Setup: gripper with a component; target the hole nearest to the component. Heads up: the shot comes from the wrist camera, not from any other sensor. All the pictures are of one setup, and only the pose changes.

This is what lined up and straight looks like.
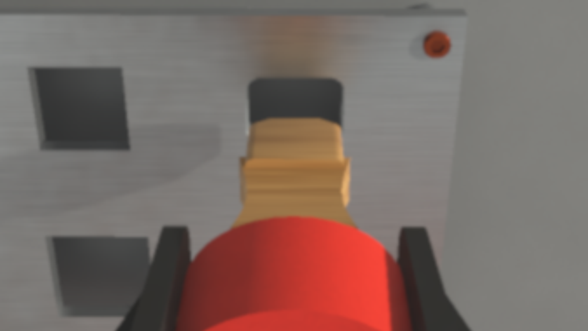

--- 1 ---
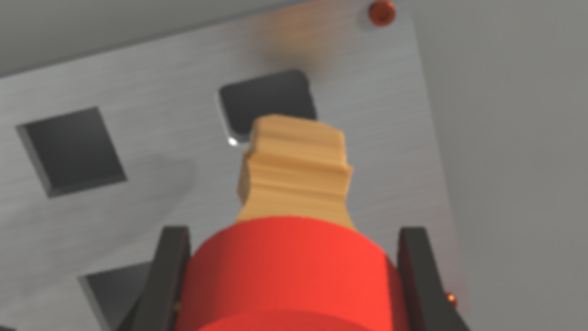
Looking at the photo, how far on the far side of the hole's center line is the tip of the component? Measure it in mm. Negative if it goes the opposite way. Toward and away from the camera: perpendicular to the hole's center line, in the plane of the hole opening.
-2.1
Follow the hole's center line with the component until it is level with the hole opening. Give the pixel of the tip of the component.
(294, 100)
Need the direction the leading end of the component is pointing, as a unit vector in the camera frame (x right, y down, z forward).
[0.01, -0.48, 0.87]

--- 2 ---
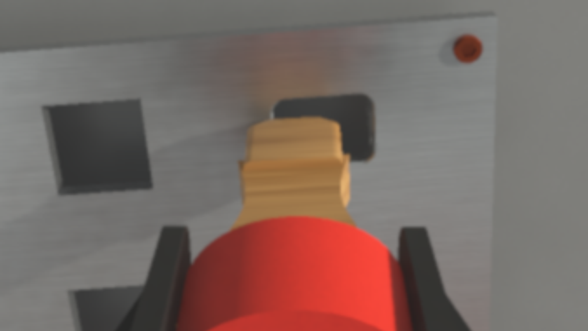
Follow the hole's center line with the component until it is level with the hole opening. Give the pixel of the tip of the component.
(294, 134)
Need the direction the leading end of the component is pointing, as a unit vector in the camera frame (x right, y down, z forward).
[0.01, -0.48, 0.87]

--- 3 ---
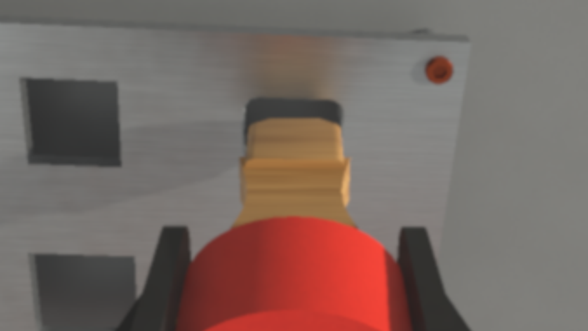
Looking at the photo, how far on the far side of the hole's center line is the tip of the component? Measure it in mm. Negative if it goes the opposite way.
-2.1
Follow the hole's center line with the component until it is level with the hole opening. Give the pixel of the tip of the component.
(294, 122)
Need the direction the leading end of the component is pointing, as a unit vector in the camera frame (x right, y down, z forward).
[0.01, -0.48, 0.87]
